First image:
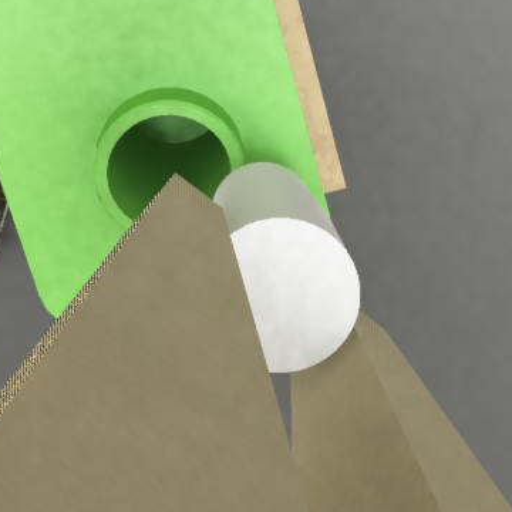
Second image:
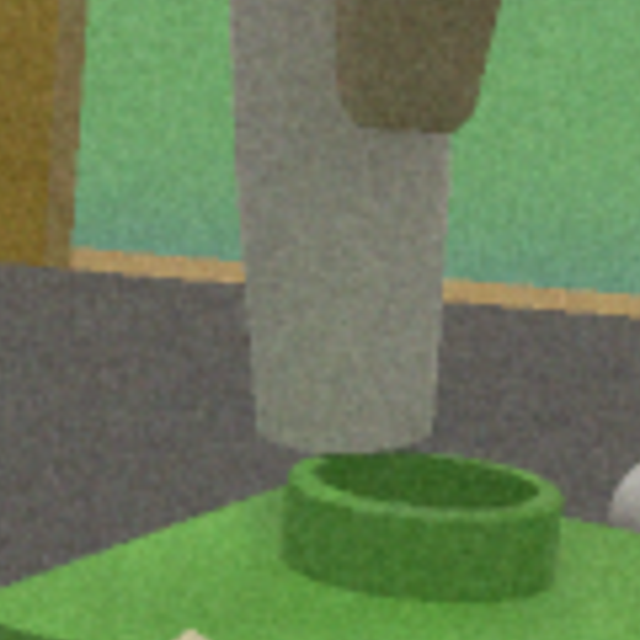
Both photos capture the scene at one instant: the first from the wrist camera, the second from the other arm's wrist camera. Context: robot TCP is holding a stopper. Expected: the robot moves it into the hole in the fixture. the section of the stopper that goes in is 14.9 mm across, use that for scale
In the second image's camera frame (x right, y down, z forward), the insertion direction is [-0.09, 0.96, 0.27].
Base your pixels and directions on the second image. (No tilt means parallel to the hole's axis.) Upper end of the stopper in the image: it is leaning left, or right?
left
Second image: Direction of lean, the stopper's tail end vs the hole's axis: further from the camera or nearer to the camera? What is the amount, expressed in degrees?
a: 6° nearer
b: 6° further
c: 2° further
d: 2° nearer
a
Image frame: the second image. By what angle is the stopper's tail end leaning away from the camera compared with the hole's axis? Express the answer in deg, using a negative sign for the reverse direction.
-6
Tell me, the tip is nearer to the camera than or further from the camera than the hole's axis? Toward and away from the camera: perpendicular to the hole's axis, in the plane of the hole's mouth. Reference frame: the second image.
further
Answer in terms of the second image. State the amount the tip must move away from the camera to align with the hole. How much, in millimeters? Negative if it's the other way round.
-10.9
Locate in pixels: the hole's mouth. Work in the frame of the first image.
[169, 174]
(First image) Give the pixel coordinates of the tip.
[262, 211]
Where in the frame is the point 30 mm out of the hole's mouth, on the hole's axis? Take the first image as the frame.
[163, 273]
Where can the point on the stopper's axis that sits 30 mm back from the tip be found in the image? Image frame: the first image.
[276, 279]
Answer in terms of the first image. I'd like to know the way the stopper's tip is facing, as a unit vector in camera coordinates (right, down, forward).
[0.01, -0.17, 0.98]
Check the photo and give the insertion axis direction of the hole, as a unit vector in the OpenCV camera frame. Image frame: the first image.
[0.01, -0.31, 0.95]
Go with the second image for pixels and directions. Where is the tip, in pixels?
[345, 426]
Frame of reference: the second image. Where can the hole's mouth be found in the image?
[425, 481]
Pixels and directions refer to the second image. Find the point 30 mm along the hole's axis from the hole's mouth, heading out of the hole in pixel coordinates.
[466, 41]
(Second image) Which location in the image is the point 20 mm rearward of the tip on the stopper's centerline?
[343, 151]
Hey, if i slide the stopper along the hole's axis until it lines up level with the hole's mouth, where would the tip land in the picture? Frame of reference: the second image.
[344, 439]
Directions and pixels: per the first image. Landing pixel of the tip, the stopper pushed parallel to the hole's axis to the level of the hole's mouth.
[261, 208]
